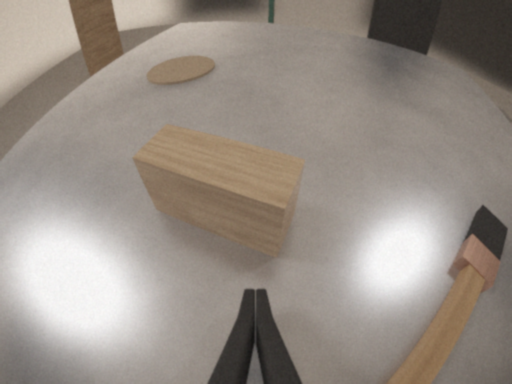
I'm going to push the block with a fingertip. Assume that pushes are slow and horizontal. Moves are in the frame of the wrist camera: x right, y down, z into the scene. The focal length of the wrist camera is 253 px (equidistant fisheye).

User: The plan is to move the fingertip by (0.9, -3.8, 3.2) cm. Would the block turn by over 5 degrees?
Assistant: Yes.

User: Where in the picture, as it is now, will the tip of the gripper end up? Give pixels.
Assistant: (270, 220)

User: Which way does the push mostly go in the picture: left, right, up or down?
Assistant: up

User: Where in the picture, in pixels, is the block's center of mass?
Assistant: (218, 188)
